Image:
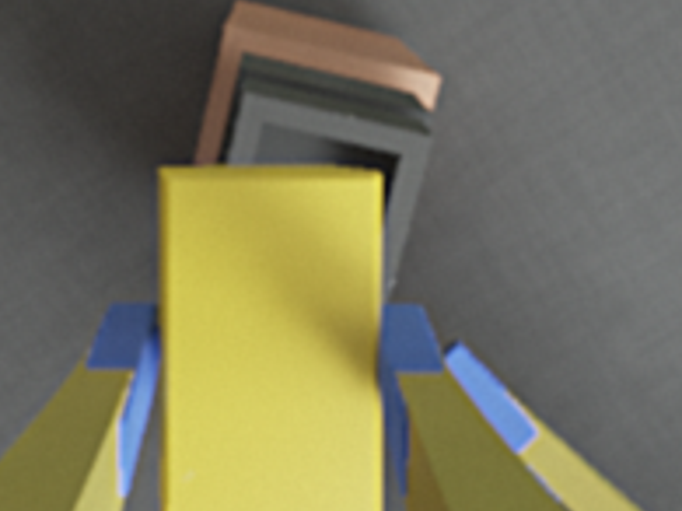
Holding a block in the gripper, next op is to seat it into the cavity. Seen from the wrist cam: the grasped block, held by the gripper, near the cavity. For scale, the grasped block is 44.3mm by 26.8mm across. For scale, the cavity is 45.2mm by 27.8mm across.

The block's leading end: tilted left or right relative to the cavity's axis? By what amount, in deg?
left, 7 degrees
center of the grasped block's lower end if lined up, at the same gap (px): [314, 338]
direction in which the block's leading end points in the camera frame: [-0.13, 0.00, 0.99]
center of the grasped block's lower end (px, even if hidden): [246, 311]
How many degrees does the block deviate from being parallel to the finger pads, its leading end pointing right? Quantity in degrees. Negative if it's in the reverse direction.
-6
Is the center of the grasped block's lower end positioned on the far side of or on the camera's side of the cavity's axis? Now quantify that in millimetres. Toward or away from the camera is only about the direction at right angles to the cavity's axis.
camera's side, 4.6 mm
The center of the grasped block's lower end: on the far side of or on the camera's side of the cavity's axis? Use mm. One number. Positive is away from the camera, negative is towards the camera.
-4.6
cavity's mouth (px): [304, 247]
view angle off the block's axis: 10 degrees
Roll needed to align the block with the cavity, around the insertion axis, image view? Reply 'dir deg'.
cw 13
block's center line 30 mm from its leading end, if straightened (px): [241, 396]
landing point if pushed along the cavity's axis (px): [252, 226]
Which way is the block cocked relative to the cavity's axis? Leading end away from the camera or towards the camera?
away
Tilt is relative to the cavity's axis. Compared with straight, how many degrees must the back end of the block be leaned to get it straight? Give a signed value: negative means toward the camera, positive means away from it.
+11°
